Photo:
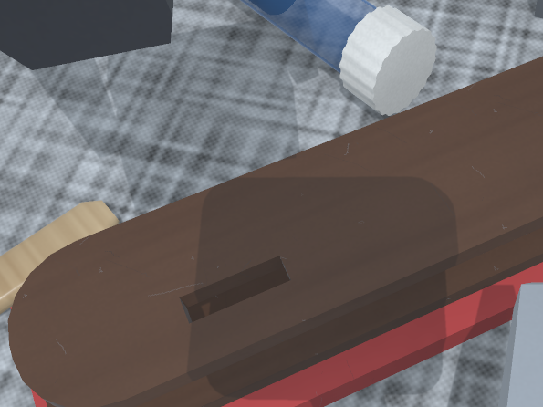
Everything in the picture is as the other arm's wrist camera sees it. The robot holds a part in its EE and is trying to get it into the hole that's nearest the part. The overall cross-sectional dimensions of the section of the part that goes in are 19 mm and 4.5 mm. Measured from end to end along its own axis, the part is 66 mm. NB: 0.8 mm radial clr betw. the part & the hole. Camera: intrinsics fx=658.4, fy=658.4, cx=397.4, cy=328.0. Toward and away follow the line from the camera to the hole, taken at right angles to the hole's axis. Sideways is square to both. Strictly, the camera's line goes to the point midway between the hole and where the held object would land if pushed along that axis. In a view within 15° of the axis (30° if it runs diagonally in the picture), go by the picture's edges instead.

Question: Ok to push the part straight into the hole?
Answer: Not yet. Swing the part's tail end 8° toward the viewer, pivoting on its tip. Twist it 17° anticlockwise, as seen from its tail end. Then guide it straight in.
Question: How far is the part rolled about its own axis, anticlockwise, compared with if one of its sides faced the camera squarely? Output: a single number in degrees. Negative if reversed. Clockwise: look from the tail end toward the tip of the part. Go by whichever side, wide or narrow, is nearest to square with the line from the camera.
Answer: -22
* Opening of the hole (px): (235, 288)
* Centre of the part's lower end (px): (102, 46)
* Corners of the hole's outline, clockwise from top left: (179, 297), (279, 255), (291, 280), (189, 323)
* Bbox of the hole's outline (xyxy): [179, 255, 291, 323]
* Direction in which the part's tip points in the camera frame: [0.11, 0.51, 0.85]
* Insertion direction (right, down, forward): [0.03, 0.42, 0.91]
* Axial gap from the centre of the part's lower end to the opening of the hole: 57.5 mm
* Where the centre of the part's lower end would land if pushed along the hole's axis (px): (234, 287)
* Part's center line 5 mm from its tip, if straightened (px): (81, 8)
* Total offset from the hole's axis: 0.2 mm
